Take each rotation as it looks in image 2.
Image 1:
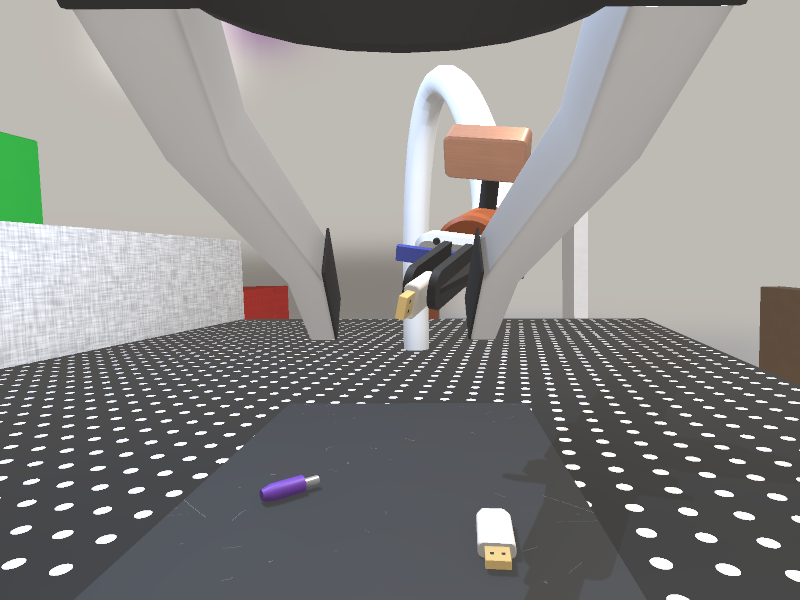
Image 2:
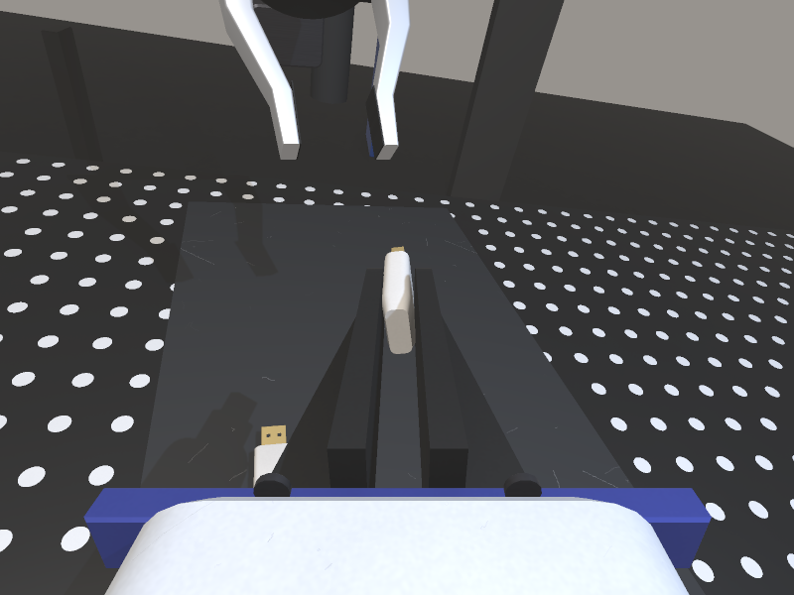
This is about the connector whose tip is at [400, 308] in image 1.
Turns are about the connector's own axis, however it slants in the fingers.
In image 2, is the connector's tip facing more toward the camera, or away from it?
Away
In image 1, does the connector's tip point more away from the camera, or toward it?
Toward
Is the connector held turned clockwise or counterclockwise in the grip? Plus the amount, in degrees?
Counterclockwise, 7°
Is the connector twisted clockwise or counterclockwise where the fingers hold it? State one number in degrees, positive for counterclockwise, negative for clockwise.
7
